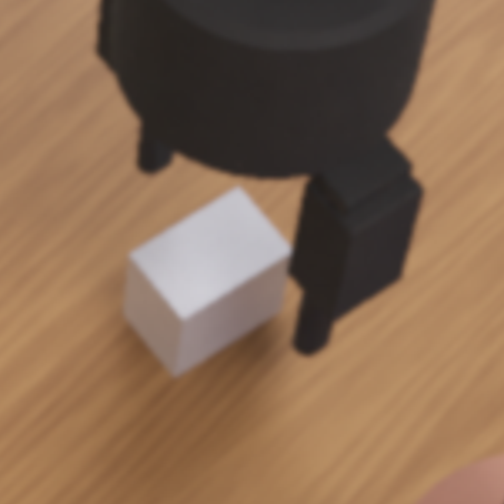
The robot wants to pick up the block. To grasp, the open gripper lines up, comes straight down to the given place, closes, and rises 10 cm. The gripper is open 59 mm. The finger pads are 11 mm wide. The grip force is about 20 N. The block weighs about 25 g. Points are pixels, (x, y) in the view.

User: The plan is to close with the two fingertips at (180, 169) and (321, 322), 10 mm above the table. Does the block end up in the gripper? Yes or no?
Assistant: Yes
